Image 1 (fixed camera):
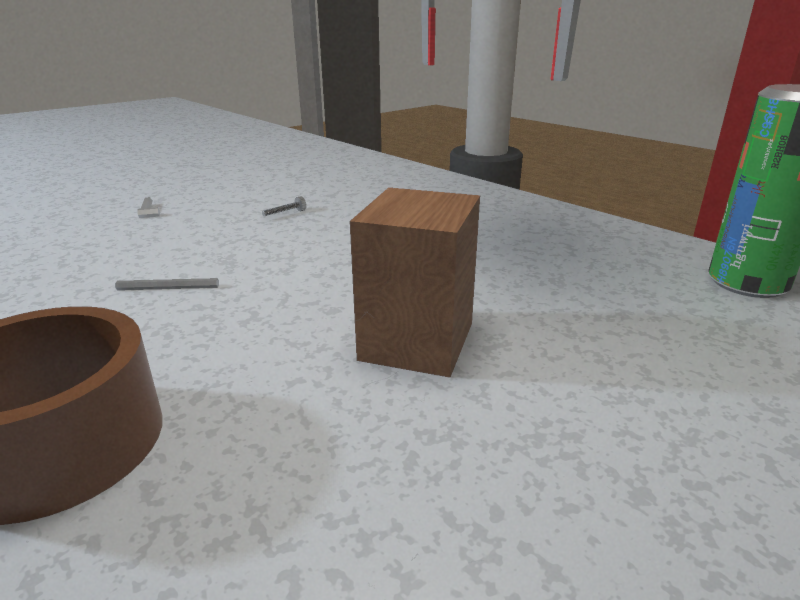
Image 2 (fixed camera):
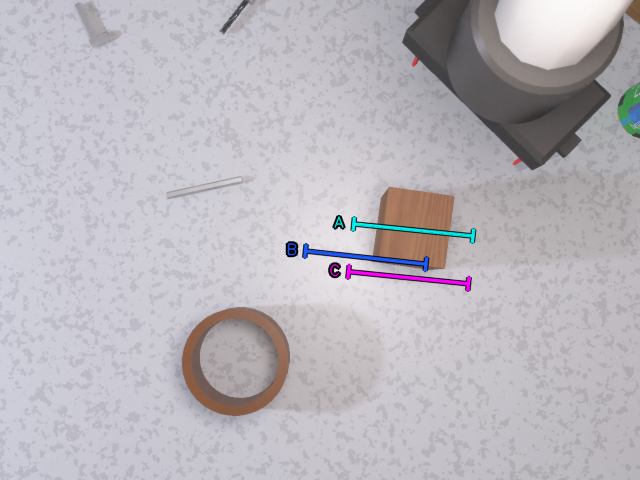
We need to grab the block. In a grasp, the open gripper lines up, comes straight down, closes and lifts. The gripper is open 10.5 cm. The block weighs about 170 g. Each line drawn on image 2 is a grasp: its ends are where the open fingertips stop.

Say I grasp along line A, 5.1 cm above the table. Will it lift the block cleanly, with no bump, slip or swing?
Yes.
